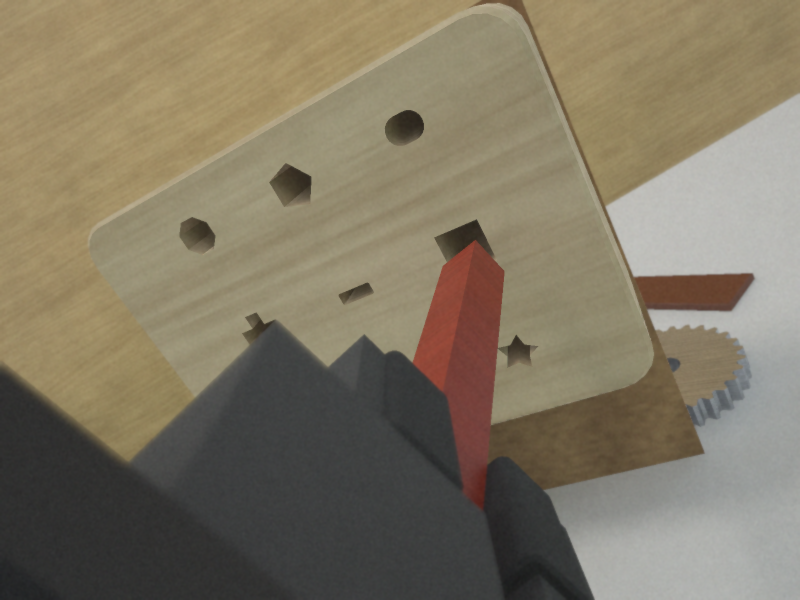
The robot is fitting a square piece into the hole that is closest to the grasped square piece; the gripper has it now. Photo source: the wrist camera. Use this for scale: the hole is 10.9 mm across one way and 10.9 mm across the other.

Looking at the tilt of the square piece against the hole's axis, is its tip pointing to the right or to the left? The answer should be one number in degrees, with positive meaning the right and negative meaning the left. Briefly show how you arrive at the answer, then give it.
Tip at (473, 267)
30 mm back along its center line: (459, 339)
If it were straight, that would be at (457, 338)
The difference has a component of 1.4 px to the right
At about 5.78 px/mm, that's 1.4 / 5.78 = 0.2 mm
Its tail end leans asin(0.2 / 30) = 0° that way
=> 0
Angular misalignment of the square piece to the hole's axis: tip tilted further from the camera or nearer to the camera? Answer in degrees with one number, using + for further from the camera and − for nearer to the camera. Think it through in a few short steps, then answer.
If it were straight, the square piece would be seen about 25° from end-on
It's seen about 25° from end-on
Its tail end leans 25 - 25 = 0°
=> 0
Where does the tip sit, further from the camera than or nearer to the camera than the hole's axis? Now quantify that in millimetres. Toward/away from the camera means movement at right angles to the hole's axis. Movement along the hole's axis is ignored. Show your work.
Tip at (473, 267), hole at (465, 248)
Gap along the axis ≈ 7.6 mm
Pushed straight in, it lands at (476, 254)
Its miss has a component of 2.5 px further from the camera
Scale that way ≈ 4.02 px/mm
Offset = 2.5 / 4.02 = 0.6 mm
=> 0.6 mm further
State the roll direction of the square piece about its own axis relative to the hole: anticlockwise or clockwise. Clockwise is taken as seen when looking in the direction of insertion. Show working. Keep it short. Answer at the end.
Across its tip, its midline runs from (460, 253) to (486, 281)
Matched to the hole, that would run from (465, 251) to (481, 283)
So it's rolled about 16° anticlockwise
=> anticlockwise
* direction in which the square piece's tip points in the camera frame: [0.19, -0.46, 0.86]
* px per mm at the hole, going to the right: 4.4
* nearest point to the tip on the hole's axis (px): (461, 262)
